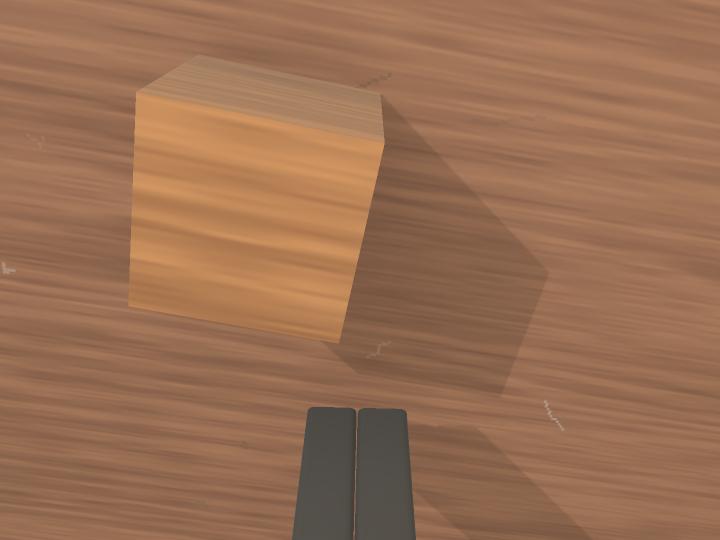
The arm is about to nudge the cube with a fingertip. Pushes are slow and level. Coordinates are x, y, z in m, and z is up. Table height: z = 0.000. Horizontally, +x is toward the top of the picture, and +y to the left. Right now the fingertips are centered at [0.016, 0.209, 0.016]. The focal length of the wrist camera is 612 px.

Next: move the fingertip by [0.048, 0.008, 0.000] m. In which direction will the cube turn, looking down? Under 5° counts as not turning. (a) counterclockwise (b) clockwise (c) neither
a

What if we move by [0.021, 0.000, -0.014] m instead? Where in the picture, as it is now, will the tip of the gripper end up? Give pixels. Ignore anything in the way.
[357, 311]
